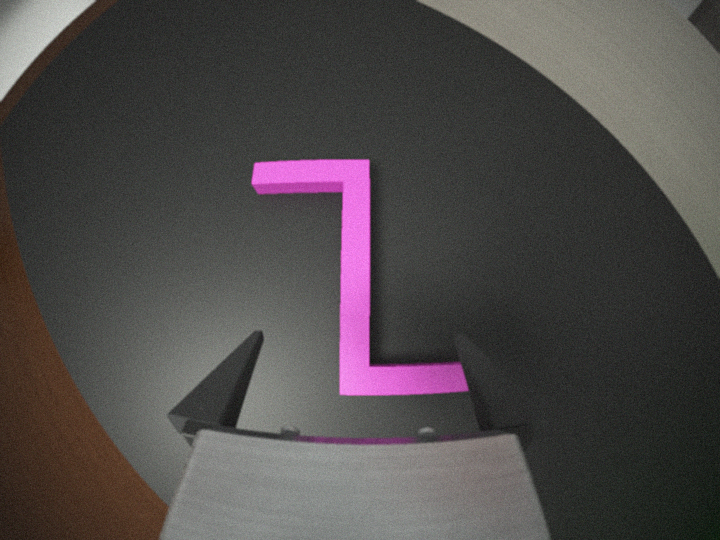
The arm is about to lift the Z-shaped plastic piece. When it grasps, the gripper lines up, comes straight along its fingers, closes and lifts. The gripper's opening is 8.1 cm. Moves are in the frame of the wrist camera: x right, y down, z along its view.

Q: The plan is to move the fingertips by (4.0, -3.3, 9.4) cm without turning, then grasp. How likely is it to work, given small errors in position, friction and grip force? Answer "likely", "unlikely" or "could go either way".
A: unlikely

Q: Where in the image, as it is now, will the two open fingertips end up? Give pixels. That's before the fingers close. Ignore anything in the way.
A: (359, 262) and (470, 264)
